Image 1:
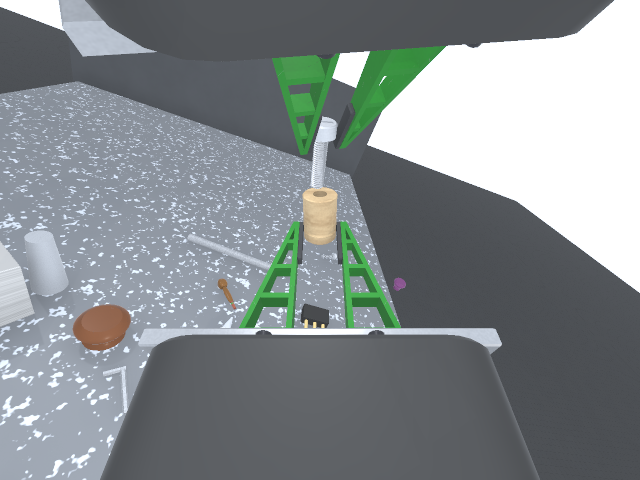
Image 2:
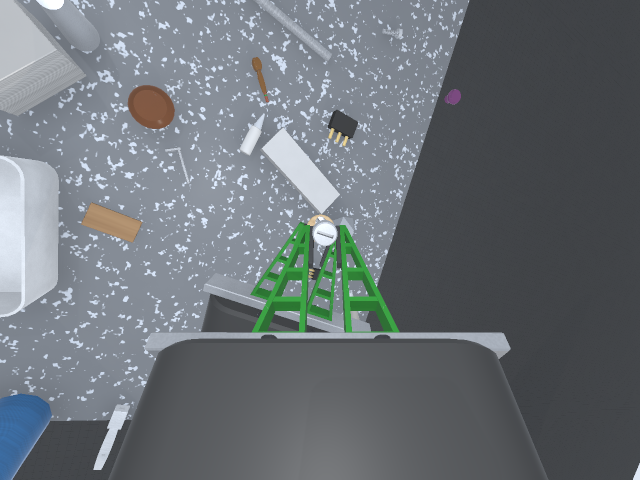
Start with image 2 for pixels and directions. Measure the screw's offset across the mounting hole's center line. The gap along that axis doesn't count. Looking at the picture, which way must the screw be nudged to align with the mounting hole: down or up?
Down
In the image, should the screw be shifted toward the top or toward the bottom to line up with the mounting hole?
Toward the bottom
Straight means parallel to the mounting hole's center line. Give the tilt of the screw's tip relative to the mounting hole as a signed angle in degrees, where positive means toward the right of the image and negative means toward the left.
-2°
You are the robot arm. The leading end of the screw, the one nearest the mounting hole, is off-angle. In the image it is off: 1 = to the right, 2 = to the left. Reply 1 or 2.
2
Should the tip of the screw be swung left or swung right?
It should be swung right.
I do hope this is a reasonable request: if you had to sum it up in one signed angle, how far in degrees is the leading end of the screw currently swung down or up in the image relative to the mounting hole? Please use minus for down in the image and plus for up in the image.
+10°
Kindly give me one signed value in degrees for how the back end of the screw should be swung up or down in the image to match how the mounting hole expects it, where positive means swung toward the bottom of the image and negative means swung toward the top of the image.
-10°
